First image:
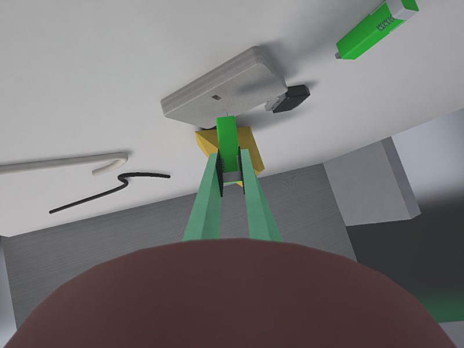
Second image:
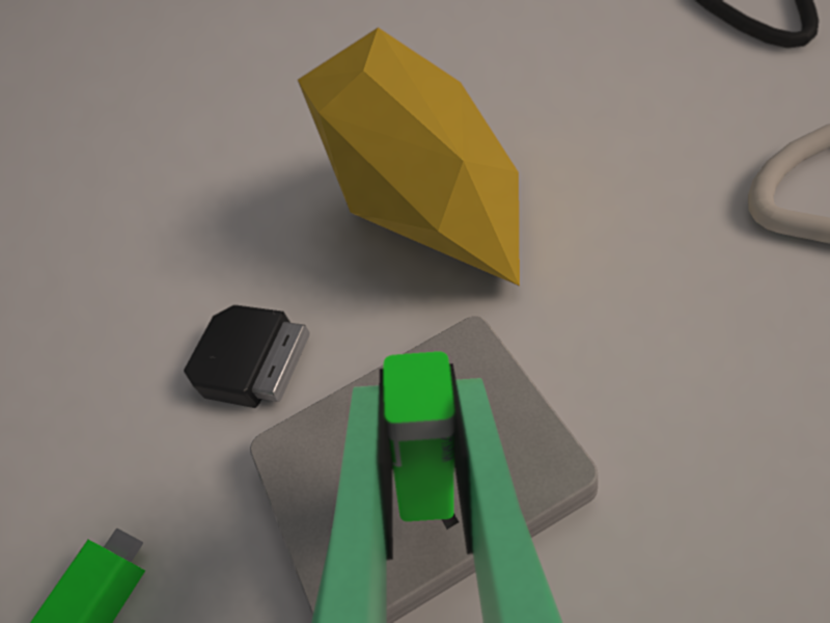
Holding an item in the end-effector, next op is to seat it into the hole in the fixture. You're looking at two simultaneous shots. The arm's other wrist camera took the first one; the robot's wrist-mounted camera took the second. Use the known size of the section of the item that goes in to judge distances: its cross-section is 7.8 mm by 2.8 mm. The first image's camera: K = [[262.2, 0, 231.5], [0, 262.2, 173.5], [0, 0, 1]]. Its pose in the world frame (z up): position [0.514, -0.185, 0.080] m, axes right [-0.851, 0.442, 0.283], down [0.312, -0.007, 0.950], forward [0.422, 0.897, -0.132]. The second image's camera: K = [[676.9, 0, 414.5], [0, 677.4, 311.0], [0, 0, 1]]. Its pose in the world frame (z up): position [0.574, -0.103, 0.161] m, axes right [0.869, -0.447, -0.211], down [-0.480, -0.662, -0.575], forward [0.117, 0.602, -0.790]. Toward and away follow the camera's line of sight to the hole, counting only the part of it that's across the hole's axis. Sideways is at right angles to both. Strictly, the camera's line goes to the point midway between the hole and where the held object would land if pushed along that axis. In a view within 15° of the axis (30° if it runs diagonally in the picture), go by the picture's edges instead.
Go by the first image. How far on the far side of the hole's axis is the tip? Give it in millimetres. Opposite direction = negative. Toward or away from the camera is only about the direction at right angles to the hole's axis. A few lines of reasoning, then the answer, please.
The first image: tip at (224, 111), hole at (216, 97)
The second image: tip at (425, 500), hole at (444, 510)
Let g be the gap along the axis, d the offset away from the first image's camera, and s the offset to the right in the first image
s ≈ 2.4 mm
In the first image it looks 8.9 mm out along the axis: 0.91 g + 0.41 d = 8.9
In the second image it looks 3.7 mm out along the axis: 0.37 g + 0.87 d + 0.33 s = 3.7
Solving: g = 10.2 mm, d = -1.0 mm
Answer: -1.0

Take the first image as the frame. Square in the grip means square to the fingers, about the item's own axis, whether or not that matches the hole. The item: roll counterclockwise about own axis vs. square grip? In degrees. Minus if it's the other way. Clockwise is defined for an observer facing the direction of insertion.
0

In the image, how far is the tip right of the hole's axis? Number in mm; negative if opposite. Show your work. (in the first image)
Tip at (224, 111), hole at (216, 97)
Gap along the axis ≈ 10.2 mm
Pushed straight in, it lands at (220, 95)
Its miss has a component of 3.9 px right
Scale that way ≈ 1.62 px/mm
Offset = 3.9 / 1.62 = 2.4 mm
Answer: 2.4

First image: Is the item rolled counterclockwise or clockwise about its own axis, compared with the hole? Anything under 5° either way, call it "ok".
Clockwise

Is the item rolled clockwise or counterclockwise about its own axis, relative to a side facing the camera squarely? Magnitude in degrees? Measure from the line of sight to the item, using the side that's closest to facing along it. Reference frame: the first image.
Can't tell exactly from this view: somewhere between 6° clockwise and 31° counterclockwise. A closer look or another angle would help.

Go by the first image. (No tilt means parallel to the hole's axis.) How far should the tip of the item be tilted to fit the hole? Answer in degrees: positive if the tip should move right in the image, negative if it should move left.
-10°

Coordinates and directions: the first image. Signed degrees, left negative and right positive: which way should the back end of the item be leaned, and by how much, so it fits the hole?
+10°

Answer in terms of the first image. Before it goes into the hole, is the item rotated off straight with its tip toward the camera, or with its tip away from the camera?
It's rotated with its tip toward the camera.

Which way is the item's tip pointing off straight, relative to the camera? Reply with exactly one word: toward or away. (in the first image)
toward
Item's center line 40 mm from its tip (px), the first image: (232, 175)
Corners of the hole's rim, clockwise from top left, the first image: (211, 97), (215, 94), (222, 98), (217, 100)
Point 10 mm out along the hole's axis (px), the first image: (221, 112)
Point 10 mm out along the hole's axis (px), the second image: (436, 494)
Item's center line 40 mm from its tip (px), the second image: (418, 398)
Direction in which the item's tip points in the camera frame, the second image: [0.04, 0.65, 0.76]
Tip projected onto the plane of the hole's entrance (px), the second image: (434, 516)
